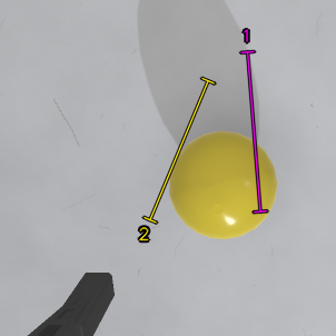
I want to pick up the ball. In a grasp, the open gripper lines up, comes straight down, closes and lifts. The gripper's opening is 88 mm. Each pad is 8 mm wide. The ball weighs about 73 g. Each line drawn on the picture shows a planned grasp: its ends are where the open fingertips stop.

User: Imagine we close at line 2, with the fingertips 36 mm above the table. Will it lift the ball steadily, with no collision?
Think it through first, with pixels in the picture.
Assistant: Open fingertips: [150, 219] and [208, 80]
Way in: clear.
The fingers overlap it by 9 mm from their tips.
They meet a corner or a slope.
That's too steep for friction to hold.
Answer: No.
